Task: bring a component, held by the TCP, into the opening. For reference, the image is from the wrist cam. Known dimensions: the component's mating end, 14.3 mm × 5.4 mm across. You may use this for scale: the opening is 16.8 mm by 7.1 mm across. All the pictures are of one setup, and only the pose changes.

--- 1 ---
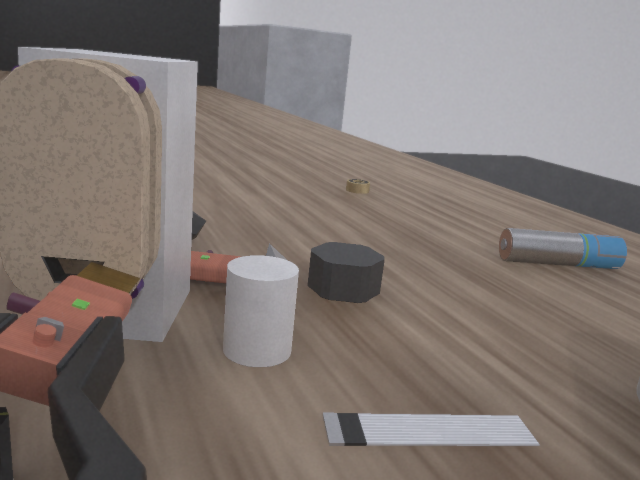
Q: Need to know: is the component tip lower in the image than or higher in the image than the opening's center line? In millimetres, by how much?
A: 1.9 mm lower
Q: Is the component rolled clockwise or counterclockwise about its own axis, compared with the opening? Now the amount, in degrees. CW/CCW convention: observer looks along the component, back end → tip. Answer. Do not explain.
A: 15 degrees clockwise
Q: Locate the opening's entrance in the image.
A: (73, 271)
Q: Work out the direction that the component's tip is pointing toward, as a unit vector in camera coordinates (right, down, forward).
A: [-0.01, -0.30, 0.95]

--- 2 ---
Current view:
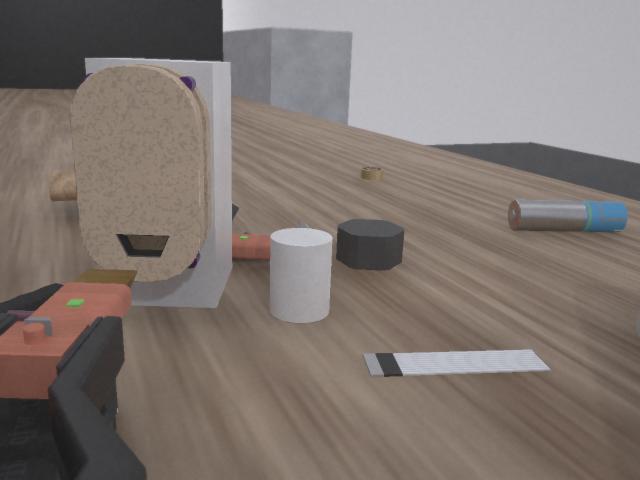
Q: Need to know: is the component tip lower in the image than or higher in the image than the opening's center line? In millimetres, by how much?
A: 0.0 mm
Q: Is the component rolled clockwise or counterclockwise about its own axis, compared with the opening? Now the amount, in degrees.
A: 0 degrees
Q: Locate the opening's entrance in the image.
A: (143, 246)
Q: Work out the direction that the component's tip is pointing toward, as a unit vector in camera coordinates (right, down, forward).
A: [-0.01, -0.30, 0.95]

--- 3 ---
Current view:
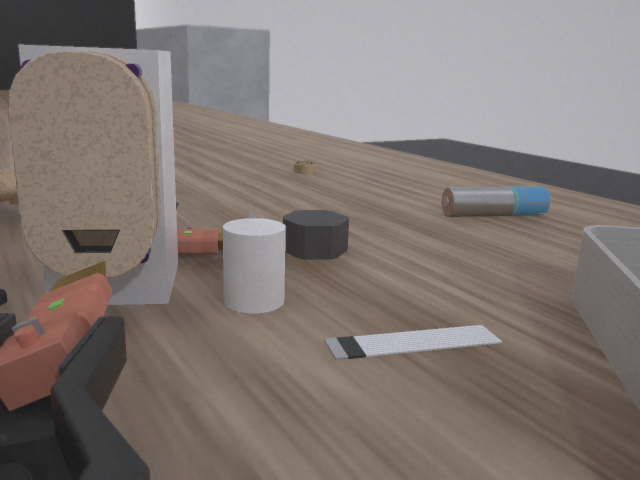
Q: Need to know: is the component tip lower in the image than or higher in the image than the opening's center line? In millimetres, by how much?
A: 3.6 mm lower
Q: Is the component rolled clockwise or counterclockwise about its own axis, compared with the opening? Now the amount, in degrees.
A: 22 degrees counterclockwise
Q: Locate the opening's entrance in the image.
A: (91, 241)
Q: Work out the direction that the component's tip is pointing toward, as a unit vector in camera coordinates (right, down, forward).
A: [-0.19, -0.30, 0.93]

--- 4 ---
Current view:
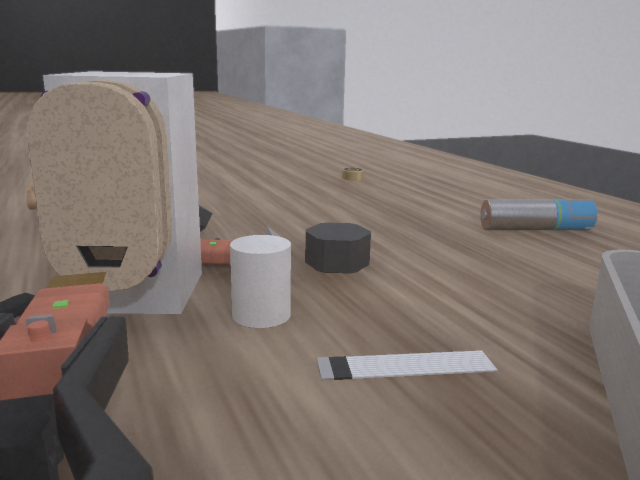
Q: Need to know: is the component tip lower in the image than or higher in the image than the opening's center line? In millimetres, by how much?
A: 4.7 mm higher
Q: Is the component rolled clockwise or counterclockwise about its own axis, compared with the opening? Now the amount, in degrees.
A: 2 degrees counterclockwise
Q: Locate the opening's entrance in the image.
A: (102, 256)
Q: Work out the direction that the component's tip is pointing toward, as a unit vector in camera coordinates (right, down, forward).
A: [-0.22, -0.26, 0.94]

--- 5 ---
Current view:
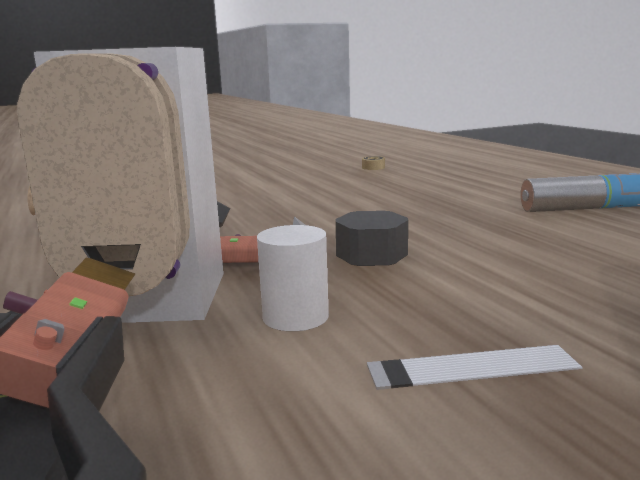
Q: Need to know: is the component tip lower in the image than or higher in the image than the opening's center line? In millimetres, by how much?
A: 1.7 mm lower
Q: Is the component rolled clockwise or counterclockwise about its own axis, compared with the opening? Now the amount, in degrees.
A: 23 degrees clockwise
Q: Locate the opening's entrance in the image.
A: (112, 257)
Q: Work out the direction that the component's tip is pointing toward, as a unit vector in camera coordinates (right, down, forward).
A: [-0.04, -0.34, 0.94]
